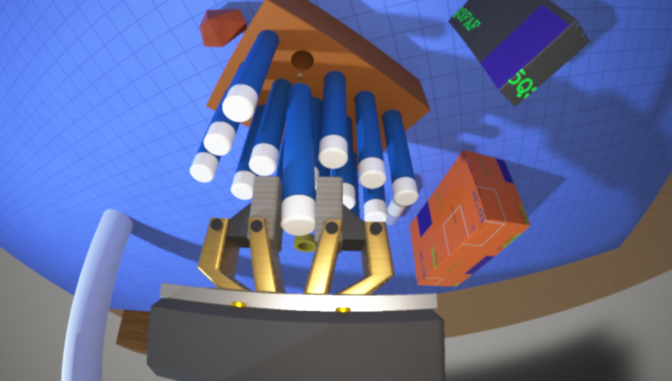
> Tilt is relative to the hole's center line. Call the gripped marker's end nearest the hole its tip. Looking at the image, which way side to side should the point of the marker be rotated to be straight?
Right
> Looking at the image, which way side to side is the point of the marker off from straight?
Left
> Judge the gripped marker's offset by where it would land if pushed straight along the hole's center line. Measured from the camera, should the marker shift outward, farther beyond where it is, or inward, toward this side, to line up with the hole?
Inward
